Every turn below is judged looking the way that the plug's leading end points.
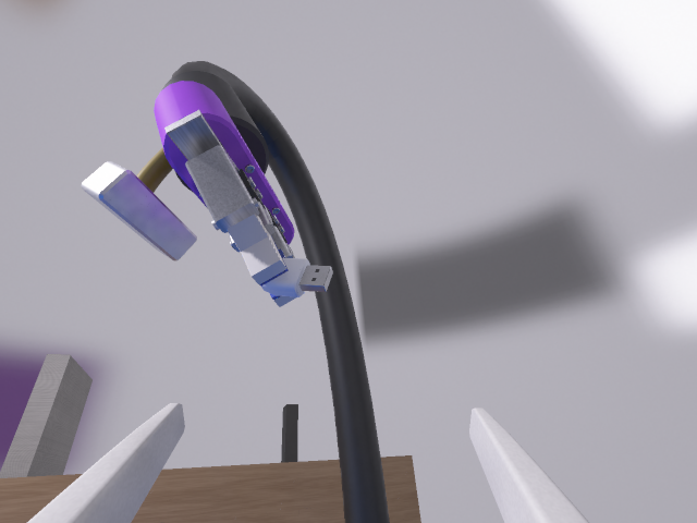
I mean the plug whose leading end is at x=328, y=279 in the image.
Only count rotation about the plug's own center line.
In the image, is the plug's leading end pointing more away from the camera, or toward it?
Toward
